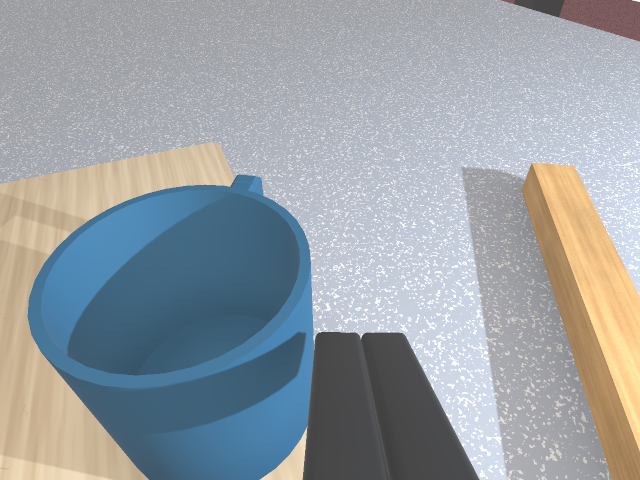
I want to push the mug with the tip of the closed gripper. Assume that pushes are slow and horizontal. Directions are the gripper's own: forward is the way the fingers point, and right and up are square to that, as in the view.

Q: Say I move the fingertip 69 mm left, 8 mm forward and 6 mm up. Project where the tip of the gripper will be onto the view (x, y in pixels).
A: (150, 326)

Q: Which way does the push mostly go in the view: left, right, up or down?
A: left

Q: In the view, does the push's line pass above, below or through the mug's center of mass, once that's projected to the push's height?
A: Below it

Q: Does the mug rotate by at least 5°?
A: Yes

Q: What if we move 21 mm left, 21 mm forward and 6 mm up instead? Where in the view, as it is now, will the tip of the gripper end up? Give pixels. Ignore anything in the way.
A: (298, 314)

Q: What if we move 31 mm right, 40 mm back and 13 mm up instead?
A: (523, 371)
